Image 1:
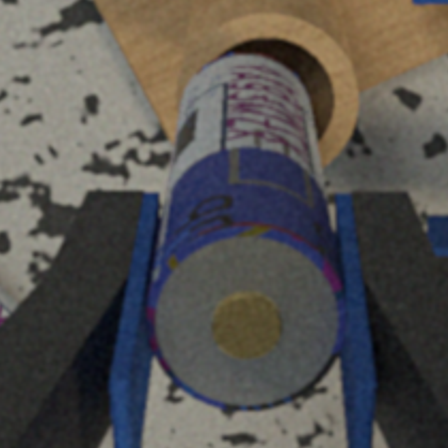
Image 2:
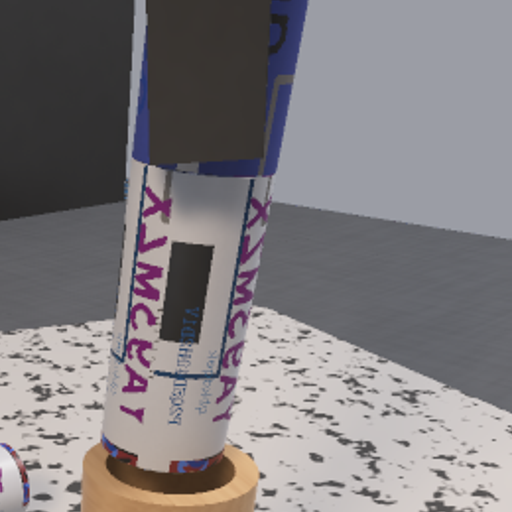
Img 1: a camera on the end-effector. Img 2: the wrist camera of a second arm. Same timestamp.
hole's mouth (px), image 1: [267, 101]
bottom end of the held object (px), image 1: [245, 114]
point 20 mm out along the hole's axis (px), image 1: [267, 150]
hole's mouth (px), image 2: [170, 465]
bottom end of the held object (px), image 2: [161, 447]
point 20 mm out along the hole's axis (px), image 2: [180, 349]
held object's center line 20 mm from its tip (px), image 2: [178, 332]
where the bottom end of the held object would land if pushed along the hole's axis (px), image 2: [160, 456]
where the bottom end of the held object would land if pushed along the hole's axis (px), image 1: [245, 110]

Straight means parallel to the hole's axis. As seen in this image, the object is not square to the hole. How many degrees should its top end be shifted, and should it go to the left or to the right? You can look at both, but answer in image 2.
3.4 degrees, to the left

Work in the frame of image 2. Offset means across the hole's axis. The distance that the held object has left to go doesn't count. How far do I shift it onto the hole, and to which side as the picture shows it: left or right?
1.7 mm to the right

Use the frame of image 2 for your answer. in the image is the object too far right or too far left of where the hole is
too far left

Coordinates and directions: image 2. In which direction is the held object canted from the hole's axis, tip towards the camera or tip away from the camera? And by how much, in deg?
0.7° away

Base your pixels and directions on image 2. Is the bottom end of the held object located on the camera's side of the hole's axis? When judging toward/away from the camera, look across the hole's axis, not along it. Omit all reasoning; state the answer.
no

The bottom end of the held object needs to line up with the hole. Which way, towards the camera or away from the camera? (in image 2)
towards
